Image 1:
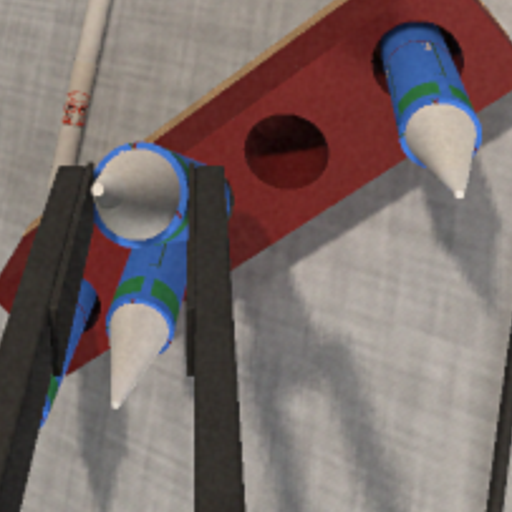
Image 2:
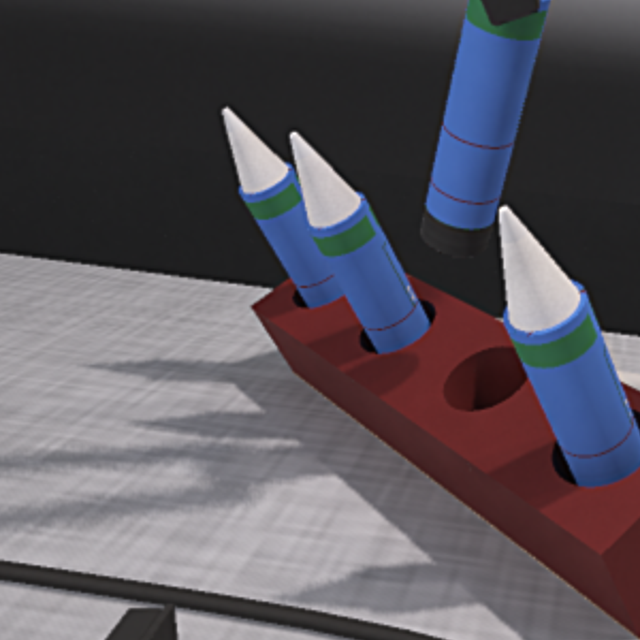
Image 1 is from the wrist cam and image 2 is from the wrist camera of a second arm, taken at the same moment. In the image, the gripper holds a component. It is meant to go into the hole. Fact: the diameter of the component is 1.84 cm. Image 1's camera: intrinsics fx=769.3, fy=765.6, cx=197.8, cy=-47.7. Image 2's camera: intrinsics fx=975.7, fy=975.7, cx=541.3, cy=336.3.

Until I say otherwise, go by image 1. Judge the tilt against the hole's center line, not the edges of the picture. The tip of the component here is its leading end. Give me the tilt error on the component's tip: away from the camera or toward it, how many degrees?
Away from the camera, 33°
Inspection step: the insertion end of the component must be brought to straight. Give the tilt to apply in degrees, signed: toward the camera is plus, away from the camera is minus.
33°
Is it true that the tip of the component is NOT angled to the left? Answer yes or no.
yes
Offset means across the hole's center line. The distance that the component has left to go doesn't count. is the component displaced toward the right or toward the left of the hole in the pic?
toward the left
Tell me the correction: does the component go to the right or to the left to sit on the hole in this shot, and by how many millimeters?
To the right, 21.5 millimeters
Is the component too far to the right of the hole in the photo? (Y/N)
N
